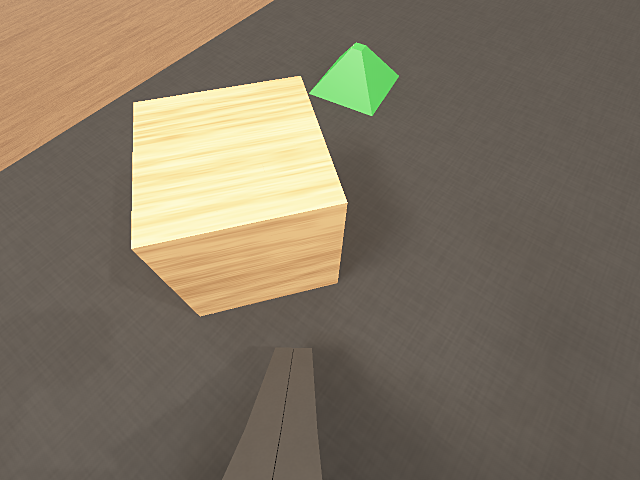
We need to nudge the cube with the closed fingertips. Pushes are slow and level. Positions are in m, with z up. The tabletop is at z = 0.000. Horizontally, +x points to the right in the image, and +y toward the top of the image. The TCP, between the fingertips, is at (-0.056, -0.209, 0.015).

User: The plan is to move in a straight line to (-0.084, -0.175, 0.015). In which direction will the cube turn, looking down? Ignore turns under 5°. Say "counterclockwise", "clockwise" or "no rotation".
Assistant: clockwise

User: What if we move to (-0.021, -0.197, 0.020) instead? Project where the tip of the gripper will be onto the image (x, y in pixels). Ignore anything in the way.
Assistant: (384, 321)

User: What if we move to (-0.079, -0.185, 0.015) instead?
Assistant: (241, 297)

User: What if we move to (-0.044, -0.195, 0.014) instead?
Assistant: (326, 322)

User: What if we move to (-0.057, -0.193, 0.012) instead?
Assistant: (294, 317)

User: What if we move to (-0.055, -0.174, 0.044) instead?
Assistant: (296, 240)
